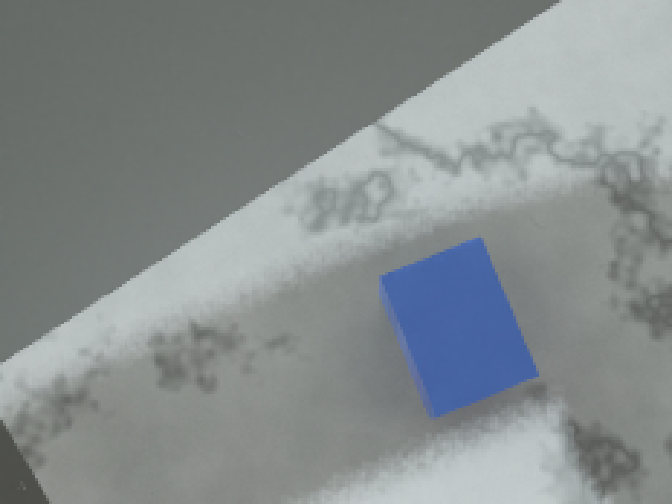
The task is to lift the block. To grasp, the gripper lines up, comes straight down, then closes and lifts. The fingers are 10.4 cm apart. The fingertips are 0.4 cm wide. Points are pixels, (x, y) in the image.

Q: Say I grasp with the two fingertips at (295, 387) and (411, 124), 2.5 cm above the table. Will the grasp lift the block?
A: No.
